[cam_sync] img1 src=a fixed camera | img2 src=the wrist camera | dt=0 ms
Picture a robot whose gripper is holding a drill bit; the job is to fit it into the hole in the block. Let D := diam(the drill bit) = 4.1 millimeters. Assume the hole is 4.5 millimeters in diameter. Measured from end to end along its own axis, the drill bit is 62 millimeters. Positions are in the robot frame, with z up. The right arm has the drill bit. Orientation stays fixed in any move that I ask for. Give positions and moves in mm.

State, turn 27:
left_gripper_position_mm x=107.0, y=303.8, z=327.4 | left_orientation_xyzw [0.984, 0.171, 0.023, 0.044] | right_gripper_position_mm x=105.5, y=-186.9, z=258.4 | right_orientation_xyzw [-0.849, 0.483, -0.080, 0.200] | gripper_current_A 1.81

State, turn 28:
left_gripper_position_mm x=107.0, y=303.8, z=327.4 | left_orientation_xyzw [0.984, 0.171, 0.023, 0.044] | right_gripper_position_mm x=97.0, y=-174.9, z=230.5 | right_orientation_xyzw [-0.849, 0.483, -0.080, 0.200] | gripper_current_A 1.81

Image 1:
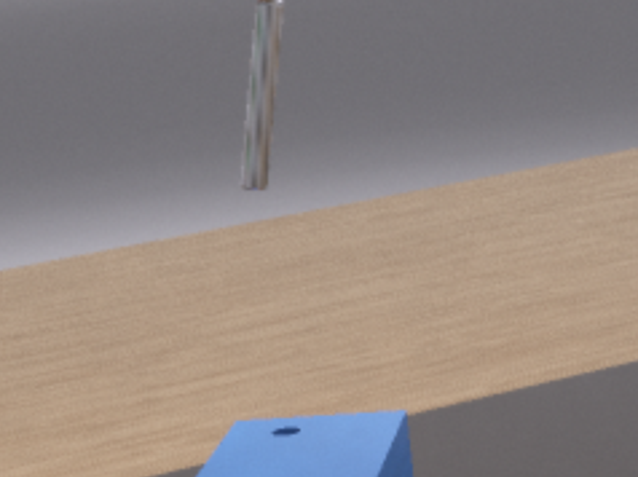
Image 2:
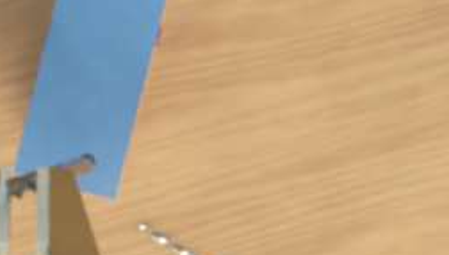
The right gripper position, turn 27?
x=105.5, y=-186.9, z=258.4
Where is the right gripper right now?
x=97.0, y=-174.9, z=230.5
